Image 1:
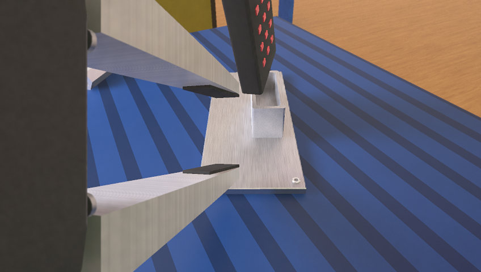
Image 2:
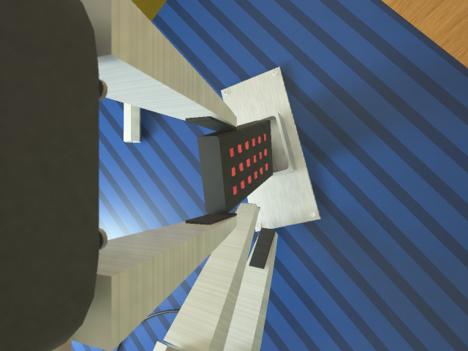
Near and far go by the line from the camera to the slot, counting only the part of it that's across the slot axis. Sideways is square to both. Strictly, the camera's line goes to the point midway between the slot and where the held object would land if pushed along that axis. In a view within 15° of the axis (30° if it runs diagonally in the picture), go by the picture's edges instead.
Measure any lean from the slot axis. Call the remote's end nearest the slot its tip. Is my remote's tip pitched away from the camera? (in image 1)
Yes.

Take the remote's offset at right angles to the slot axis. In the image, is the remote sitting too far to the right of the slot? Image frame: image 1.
No

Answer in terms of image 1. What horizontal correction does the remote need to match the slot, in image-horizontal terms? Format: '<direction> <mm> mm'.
right 5.2 mm

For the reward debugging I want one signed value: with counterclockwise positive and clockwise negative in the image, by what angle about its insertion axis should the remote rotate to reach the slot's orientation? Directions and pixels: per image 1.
16°

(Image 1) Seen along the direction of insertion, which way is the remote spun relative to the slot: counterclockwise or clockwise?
It's spun clockwise.

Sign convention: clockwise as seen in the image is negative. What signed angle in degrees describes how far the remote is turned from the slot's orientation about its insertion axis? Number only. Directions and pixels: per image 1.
-16

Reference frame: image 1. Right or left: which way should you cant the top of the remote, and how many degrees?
Right, 7 degrees

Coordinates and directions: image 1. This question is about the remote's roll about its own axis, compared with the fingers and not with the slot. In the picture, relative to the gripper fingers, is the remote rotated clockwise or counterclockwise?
It's rotated clockwise.

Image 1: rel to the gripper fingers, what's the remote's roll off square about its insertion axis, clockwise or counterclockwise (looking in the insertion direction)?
clockwise

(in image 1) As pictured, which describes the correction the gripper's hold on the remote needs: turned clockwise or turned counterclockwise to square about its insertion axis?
It needs to be turned counterclockwise.

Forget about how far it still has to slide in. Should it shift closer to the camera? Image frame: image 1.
No
